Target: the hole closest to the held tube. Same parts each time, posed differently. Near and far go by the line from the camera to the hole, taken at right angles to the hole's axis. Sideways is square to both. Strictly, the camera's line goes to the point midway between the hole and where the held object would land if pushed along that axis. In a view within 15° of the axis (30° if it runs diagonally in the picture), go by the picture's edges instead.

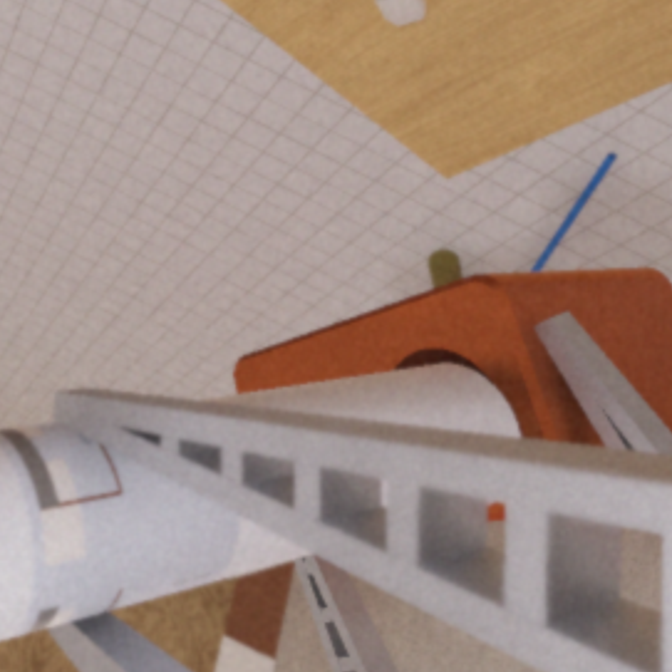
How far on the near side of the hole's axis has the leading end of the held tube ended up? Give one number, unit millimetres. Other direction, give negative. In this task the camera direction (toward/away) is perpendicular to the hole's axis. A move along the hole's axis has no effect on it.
6.5
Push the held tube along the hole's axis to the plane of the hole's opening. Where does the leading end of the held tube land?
[475, 430]

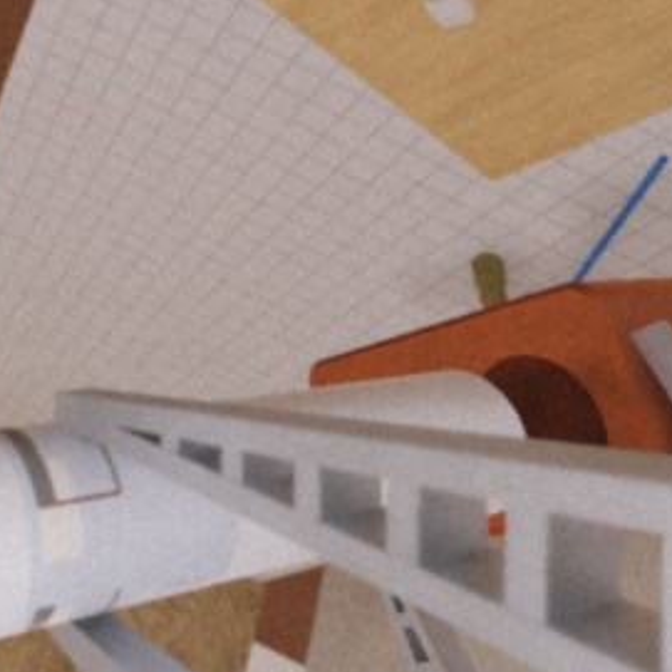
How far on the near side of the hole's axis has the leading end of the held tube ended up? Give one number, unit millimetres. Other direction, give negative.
0.3
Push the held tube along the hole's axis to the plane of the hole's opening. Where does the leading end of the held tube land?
[536, 428]

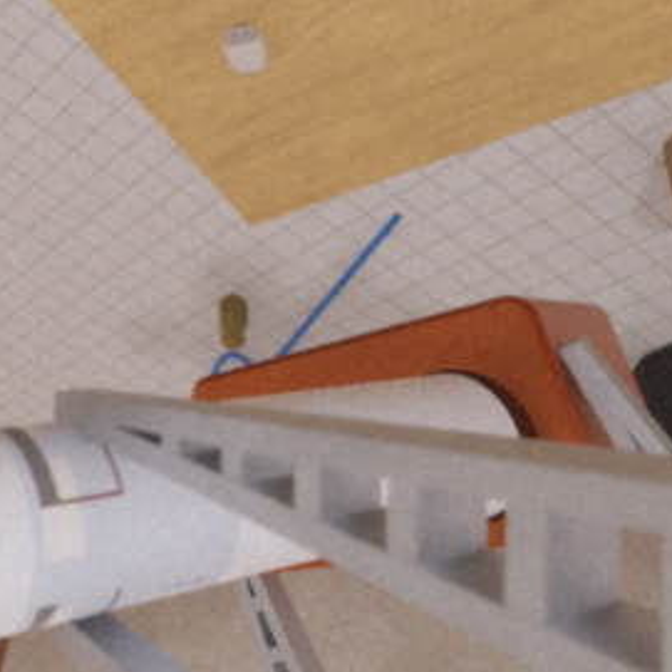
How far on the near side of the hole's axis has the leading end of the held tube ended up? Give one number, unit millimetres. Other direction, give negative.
2.2
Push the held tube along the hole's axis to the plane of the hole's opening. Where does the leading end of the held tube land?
[471, 441]

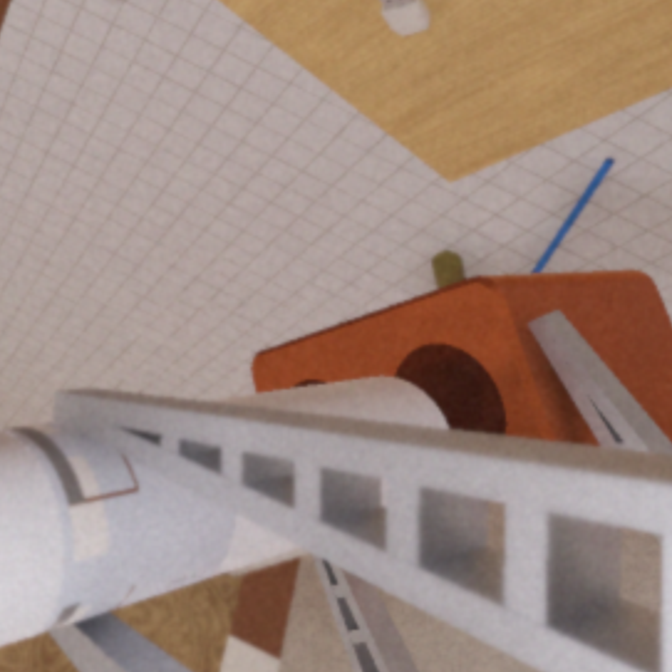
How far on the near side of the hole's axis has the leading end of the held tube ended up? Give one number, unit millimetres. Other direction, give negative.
2.6
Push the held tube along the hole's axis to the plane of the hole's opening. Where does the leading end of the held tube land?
[461, 429]
